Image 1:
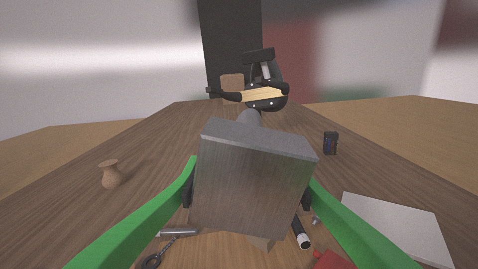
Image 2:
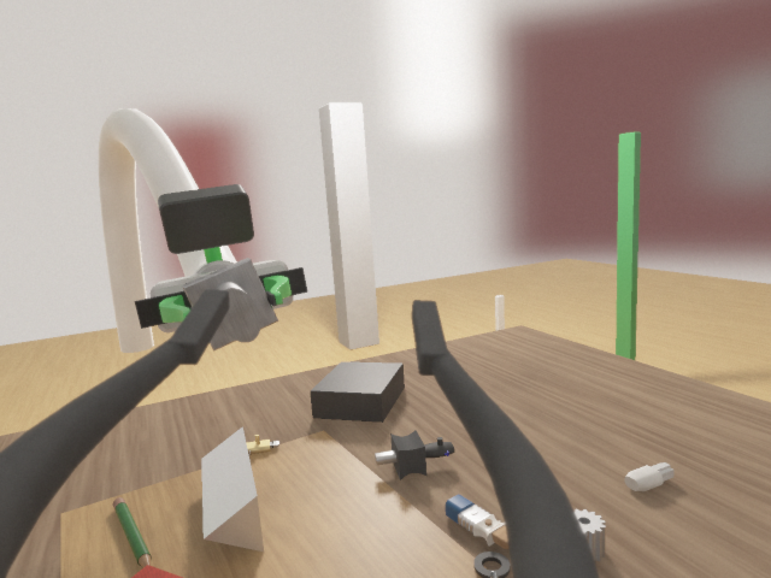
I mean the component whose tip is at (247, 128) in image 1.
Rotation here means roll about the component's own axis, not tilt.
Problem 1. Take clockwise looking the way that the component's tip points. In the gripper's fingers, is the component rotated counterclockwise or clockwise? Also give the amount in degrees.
12.1° clockwise
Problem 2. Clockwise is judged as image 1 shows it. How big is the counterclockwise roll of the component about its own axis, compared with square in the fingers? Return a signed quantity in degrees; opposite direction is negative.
-12.1
